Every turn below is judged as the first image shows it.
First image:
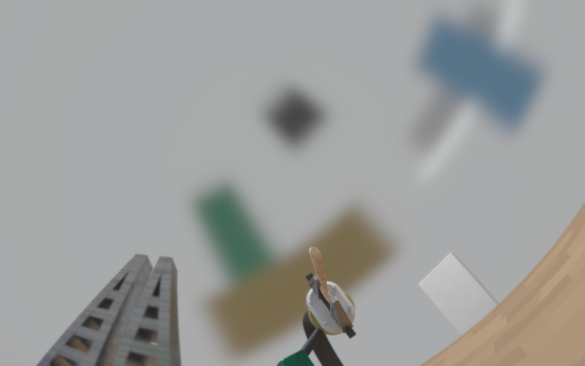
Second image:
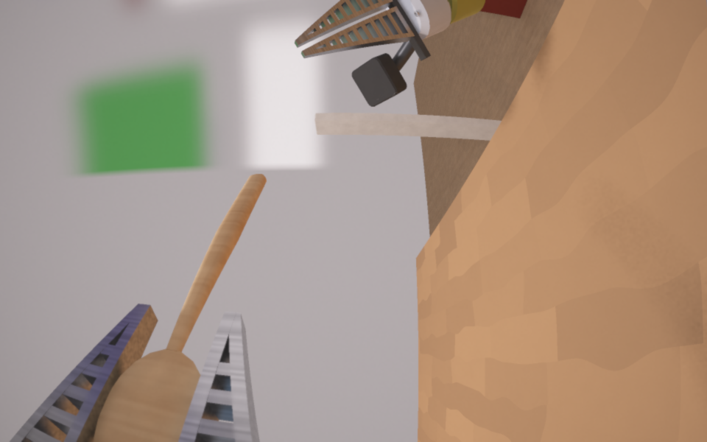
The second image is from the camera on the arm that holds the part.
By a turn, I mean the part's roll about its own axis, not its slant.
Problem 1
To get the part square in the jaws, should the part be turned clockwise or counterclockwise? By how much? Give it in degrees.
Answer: 1.5 deg clockwise

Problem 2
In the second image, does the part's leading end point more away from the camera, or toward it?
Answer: away
